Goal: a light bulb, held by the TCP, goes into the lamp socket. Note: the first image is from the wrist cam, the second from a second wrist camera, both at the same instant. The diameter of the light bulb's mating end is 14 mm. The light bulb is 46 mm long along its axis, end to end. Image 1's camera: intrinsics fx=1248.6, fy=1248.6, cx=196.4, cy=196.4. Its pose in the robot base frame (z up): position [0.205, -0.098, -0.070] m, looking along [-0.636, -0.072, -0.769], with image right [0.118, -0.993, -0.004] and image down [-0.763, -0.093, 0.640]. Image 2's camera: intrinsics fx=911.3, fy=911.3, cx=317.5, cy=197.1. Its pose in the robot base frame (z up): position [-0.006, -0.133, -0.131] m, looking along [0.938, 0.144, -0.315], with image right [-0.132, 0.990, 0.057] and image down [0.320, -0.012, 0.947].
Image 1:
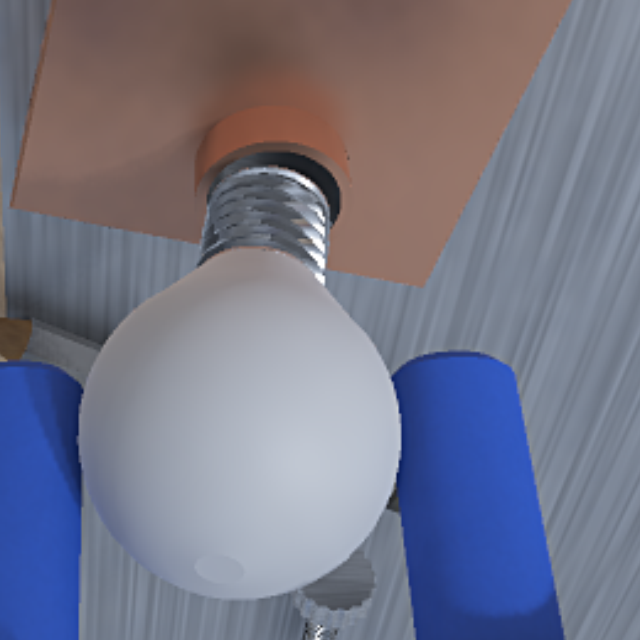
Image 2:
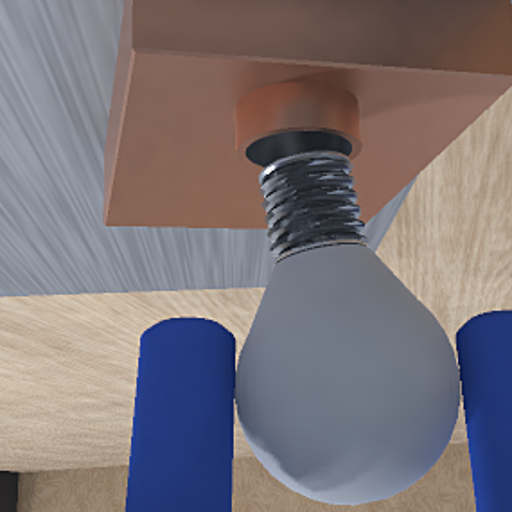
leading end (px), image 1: (269, 210)
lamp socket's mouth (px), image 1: (273, 204)
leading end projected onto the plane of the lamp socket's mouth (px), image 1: (268, 197)
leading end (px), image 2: (303, 168)
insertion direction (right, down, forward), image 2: [-0.06, -0.95, 0.32]
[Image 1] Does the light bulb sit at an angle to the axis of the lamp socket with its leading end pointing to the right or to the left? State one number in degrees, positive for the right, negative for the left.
7.5
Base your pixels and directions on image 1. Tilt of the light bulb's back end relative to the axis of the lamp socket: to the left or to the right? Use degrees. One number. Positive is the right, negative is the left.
-7.5
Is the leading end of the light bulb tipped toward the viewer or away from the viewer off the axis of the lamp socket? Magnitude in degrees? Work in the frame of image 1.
0.0°
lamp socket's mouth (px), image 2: (299, 151)
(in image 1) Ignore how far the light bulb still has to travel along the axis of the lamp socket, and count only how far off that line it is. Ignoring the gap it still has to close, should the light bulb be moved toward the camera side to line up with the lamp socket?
No
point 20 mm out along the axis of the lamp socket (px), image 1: (282, 331)
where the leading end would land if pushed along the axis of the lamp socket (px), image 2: (303, 153)
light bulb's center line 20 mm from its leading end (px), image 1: (251, 340)
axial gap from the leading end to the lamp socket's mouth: 2 mm
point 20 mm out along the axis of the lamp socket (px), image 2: (306, 287)
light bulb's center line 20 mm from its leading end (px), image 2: (330, 302)
